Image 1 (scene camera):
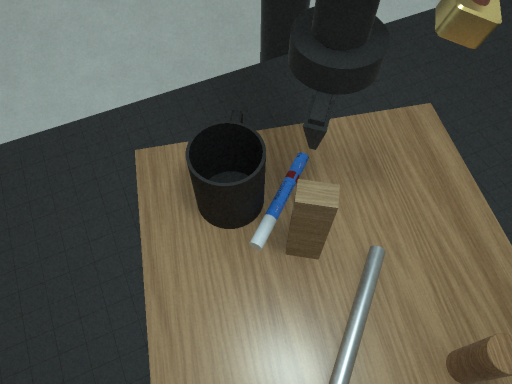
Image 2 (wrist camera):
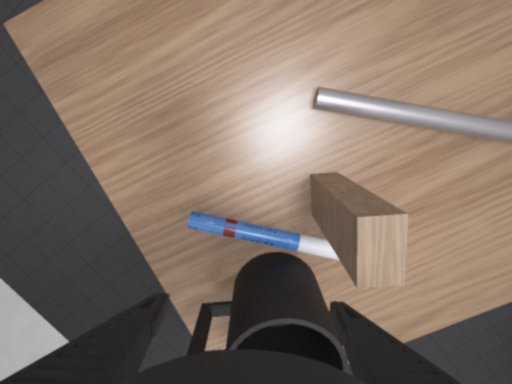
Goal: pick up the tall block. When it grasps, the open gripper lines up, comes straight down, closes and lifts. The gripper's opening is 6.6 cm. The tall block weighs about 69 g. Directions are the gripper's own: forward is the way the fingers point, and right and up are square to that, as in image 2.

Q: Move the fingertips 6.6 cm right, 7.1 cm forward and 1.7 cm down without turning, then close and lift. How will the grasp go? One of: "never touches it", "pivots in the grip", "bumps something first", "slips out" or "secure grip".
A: never touches it

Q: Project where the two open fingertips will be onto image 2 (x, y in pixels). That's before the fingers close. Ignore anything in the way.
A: [299, 263] and [397, 268]

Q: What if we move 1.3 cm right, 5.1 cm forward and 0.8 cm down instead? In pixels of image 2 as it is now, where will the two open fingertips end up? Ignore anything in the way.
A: [216, 261] and [328, 267]

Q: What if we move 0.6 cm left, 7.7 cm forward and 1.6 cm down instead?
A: [193, 253] and [289, 258]

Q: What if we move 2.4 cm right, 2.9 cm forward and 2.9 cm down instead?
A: [231, 319] and [354, 325]

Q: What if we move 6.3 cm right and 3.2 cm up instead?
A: [330, 234] and [497, 243]

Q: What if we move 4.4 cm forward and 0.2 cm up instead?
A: [192, 250] and [310, 256]

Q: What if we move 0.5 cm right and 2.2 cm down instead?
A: [181, 344] and [334, 352]

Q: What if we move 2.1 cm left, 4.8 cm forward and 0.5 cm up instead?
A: [157, 240] and [273, 246]
